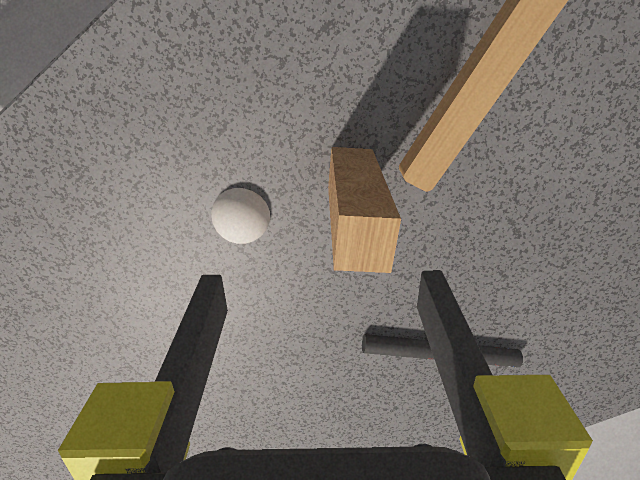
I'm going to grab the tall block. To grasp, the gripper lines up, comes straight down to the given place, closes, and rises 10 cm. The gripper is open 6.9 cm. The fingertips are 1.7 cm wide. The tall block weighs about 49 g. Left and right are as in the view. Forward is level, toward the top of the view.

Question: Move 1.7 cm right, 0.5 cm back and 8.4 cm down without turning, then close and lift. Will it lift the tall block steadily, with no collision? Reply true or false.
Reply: true

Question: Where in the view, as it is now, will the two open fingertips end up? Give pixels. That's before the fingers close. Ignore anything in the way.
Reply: (289, 204) and (414, 201)

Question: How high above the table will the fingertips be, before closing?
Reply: 6.0 cm
